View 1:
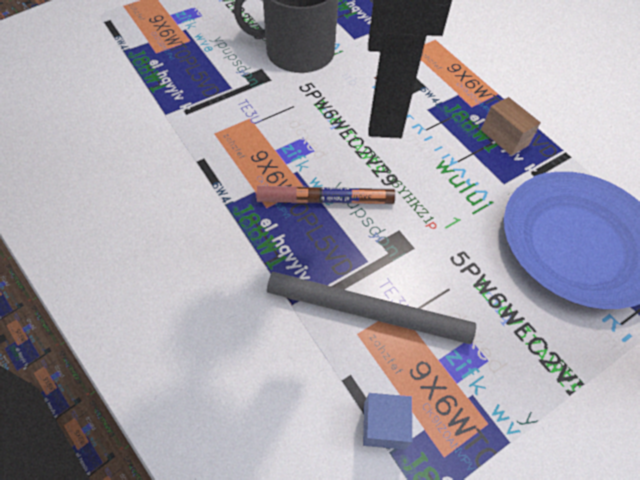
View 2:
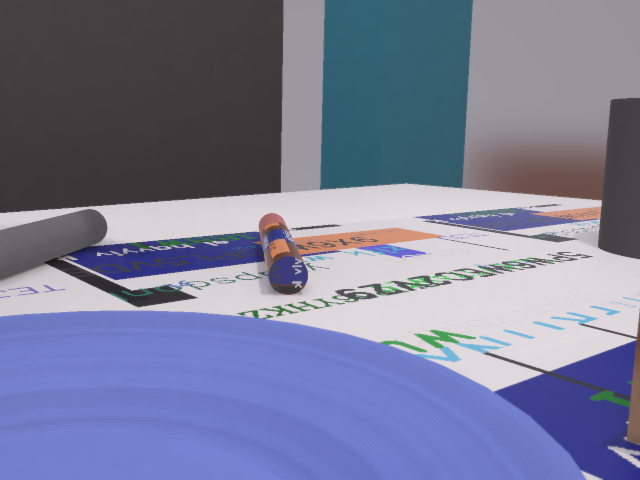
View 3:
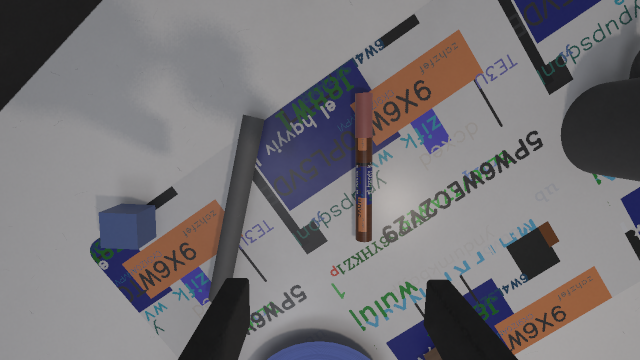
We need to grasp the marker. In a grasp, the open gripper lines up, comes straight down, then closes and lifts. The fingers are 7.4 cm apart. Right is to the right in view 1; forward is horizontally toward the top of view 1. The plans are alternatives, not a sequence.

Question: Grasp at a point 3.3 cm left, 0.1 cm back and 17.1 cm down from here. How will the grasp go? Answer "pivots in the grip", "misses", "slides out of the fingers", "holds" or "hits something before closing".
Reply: hits something before closing

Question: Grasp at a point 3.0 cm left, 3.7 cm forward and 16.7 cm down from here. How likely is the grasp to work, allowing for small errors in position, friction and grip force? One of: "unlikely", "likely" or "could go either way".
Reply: unlikely

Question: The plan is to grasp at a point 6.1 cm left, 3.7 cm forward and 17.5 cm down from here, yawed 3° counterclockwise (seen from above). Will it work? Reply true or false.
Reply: true

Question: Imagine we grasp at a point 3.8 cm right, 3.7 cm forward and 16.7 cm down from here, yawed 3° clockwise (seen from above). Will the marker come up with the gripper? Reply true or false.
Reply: false

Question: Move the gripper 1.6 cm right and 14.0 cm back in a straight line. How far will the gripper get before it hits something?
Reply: All the way

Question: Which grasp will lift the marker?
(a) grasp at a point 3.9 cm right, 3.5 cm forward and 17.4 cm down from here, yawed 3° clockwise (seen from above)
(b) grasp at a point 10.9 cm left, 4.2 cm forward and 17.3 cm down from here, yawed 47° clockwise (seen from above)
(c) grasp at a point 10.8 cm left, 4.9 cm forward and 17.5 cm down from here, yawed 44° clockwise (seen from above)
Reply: (a)

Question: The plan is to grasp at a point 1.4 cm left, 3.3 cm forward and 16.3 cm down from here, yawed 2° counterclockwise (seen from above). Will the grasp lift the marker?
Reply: No.
